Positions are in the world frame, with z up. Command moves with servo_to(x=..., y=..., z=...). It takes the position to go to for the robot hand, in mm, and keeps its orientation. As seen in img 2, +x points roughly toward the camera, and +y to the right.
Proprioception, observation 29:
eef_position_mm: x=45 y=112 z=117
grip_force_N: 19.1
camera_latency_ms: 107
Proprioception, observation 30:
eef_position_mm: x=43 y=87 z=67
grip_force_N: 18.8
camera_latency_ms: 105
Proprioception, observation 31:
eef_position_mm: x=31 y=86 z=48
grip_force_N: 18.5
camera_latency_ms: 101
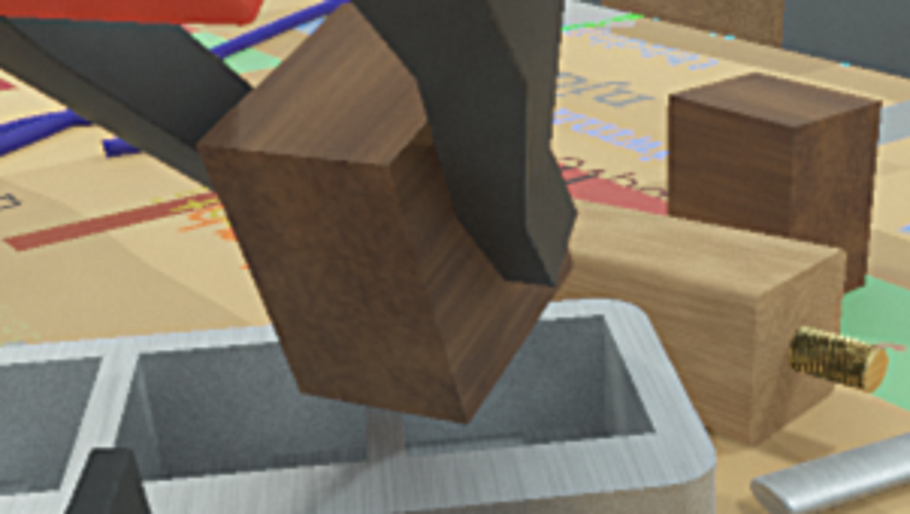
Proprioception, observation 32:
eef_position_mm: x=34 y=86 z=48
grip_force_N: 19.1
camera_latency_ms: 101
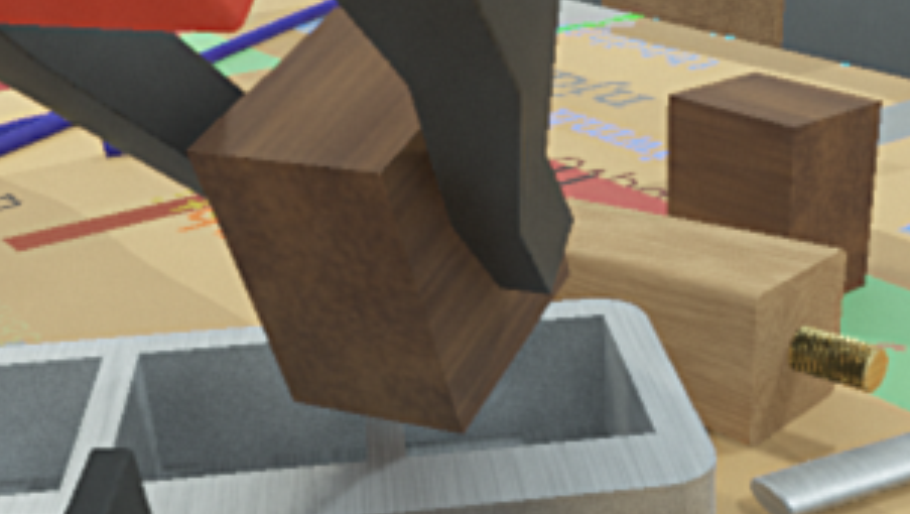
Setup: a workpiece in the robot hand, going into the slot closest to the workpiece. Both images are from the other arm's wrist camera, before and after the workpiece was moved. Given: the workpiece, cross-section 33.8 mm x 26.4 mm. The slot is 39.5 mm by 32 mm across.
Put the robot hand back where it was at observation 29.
servo_to(x=45, y=112, z=117)

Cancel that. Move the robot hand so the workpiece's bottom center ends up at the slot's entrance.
servo_to(x=36, y=97, z=43)

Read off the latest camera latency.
101 ms
